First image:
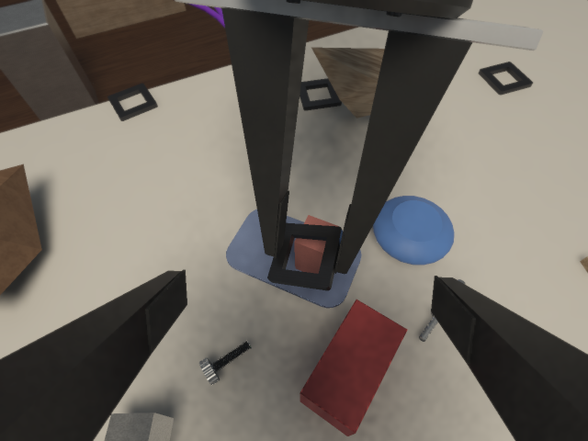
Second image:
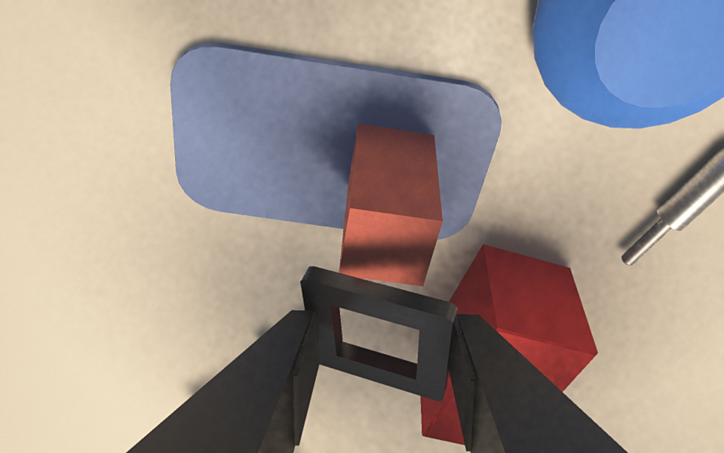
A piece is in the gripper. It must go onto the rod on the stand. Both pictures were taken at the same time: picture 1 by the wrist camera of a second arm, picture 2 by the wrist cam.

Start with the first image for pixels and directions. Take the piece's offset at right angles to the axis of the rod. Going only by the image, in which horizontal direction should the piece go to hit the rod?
Rightward
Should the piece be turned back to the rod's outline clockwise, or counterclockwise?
clockwise
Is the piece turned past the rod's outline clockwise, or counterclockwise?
counterclockwise
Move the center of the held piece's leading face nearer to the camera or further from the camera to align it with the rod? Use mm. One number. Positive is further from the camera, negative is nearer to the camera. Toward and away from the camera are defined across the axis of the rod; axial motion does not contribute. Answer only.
18.2
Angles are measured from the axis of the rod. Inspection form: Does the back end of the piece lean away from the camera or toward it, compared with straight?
The back end leans 2° toward the camera.
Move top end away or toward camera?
away
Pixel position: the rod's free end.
(317, 234)
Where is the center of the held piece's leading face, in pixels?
(307, 256)
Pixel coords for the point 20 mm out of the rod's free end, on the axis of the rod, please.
(318, 215)
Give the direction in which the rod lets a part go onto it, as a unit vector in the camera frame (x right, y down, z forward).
[0.02, 0.54, 0.84]
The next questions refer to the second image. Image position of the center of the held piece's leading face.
(381, 328)
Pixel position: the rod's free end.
(388, 249)
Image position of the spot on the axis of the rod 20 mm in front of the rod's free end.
(387, 316)
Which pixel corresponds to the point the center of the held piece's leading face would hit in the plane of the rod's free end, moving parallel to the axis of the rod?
(381, 307)
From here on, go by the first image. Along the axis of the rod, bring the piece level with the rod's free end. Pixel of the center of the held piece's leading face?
(306, 262)
